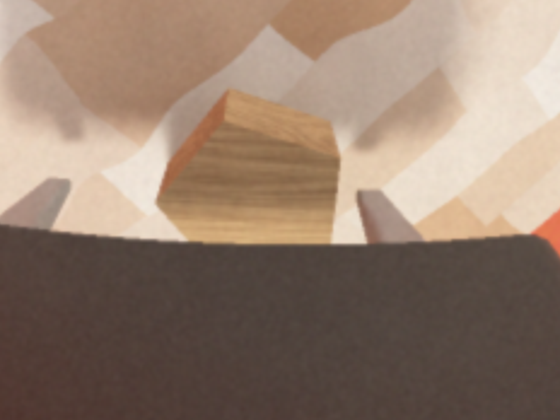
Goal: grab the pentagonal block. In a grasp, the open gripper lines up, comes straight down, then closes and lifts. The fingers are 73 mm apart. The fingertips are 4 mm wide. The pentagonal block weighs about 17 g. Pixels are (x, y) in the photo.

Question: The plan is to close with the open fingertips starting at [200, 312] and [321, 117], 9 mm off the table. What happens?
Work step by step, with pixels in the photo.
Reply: Way in: clear.
The fingers overlap it by 11 mm from their tips.
Width at the pads: 38 mm
Once gripped, the pads press on it about 20° from head-on.
Weight: about 17 g
Center of mass: [254, 185], 6 mm horizontally from the middle of where it's gripped
The pads can hold that.
Answer: It's held firmly, and lifts cleanly.
